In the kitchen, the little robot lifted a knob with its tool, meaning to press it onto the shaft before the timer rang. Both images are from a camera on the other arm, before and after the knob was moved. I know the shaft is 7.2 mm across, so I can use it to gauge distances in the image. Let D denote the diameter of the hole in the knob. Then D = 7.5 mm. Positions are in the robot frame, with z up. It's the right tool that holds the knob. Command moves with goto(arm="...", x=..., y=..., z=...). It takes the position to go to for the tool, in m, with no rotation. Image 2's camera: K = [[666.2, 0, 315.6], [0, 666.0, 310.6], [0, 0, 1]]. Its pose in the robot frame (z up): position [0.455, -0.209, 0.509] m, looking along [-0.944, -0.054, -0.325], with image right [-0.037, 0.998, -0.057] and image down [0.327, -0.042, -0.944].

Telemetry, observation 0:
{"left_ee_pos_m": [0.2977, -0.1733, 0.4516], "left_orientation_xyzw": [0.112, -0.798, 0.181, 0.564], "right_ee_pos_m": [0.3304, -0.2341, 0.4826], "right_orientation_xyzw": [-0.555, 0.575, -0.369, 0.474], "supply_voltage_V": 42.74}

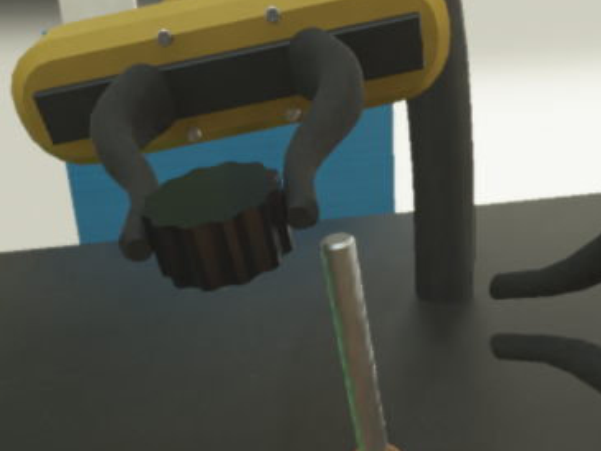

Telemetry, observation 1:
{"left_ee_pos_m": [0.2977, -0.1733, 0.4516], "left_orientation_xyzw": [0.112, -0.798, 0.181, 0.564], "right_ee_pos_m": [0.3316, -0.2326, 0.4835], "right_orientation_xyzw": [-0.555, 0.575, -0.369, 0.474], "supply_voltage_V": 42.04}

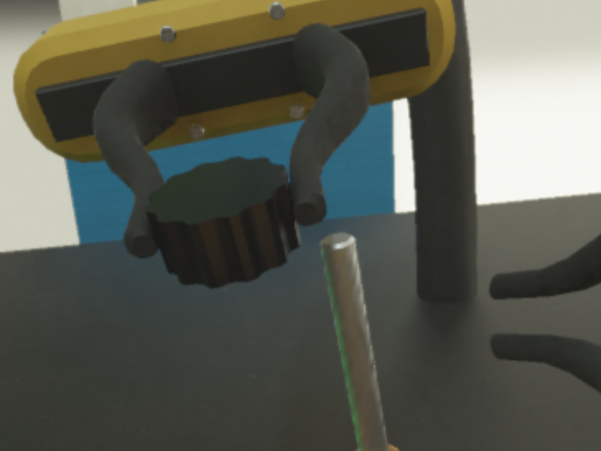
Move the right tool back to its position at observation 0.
goto(arm="right", x=0.3304, y=-0.2341, z=0.4826)
